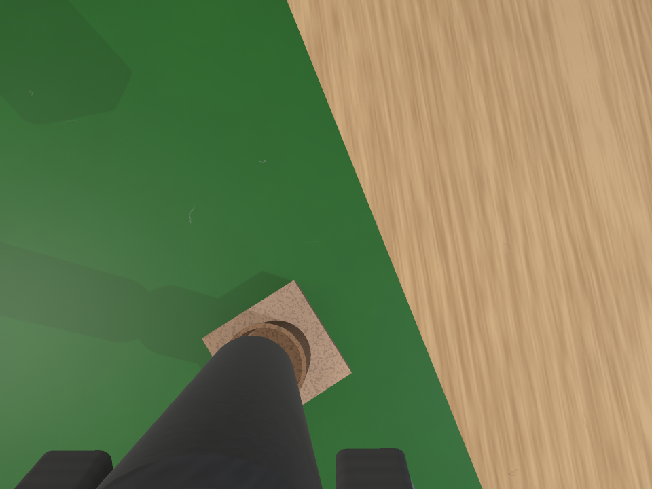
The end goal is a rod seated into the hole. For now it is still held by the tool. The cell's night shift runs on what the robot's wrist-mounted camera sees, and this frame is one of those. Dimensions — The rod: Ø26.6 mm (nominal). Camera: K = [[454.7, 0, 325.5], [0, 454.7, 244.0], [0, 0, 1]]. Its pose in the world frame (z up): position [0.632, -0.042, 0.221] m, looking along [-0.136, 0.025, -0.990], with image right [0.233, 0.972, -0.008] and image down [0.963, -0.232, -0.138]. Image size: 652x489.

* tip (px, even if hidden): (251, 378)
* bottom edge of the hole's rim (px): (262, 407)
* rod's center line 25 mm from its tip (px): (246, 398)
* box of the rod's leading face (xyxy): [213, 341, 287, 416]
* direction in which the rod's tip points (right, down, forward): [-0.11, 0.09, 0.99]
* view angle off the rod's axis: 11°
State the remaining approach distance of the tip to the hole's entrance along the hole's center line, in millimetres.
Unclear from nearly end-on: probably 17 to 34 mm. A side view would settle it.
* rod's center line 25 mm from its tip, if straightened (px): (234, 394)
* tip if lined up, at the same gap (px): (254, 375)
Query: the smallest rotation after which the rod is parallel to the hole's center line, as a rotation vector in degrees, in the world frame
[6, -4, 0]
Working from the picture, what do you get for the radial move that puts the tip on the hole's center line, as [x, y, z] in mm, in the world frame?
[-0.9, 1.2, 0.0]
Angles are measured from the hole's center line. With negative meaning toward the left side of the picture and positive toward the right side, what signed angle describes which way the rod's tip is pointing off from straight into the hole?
-7°
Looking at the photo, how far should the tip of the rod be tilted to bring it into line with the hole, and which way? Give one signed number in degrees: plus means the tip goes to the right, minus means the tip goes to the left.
7°
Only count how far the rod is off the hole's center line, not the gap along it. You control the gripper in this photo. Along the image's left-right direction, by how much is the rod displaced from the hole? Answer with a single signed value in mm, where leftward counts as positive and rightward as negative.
+1.0 mm
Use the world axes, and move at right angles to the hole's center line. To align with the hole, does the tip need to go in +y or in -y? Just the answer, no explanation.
+y
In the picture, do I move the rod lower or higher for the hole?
Move it higher in the picture.
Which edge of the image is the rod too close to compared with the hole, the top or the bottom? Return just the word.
bottom
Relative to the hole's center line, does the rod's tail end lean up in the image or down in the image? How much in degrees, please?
down, 3°
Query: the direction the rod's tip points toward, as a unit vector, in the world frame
[-0.07, -0.11, -0.99]
